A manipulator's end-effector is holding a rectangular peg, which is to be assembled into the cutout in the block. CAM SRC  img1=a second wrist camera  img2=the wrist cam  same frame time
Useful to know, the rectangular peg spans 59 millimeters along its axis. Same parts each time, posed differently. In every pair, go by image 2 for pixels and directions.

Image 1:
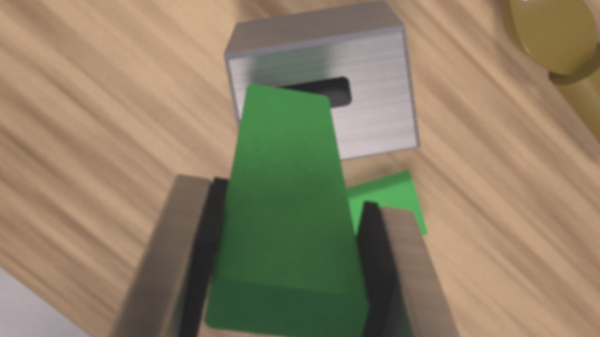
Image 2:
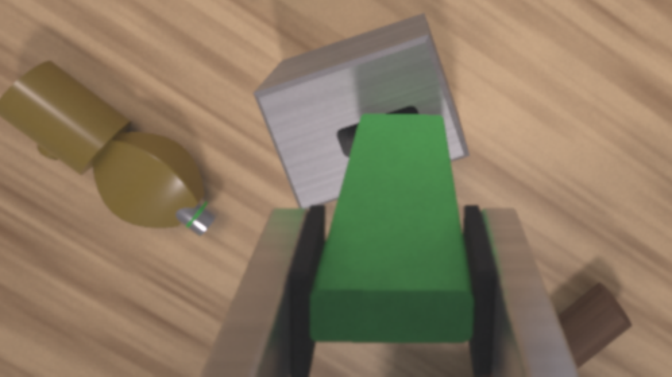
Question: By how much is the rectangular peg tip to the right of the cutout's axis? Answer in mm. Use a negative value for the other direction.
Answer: +4.6
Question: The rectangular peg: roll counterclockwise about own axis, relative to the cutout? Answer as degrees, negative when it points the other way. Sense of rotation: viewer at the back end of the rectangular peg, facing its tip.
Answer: -19.9
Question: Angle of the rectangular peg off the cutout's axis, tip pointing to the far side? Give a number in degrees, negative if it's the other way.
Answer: +0.9
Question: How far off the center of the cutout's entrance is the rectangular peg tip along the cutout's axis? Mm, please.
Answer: 2.1 mm

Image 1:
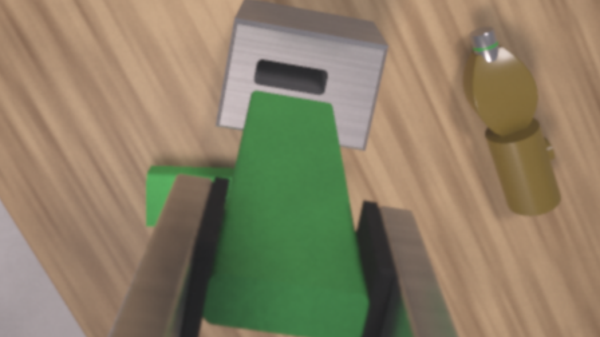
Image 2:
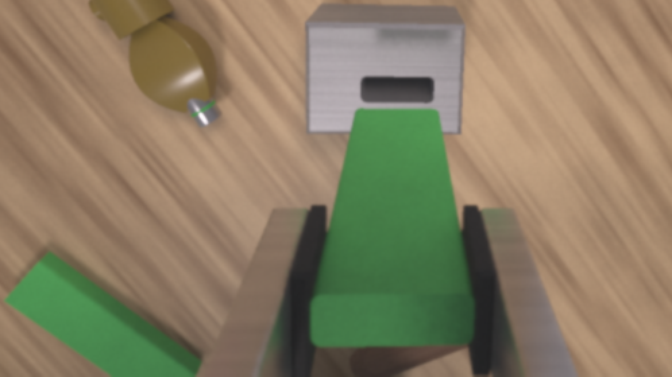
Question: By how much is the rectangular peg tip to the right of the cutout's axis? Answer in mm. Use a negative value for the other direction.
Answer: 0.0
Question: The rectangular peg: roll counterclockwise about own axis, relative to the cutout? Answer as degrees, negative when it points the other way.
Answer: 0.0
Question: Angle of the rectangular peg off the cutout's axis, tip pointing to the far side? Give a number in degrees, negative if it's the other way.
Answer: 0.0
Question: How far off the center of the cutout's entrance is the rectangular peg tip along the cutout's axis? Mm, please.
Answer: 22.4 mm
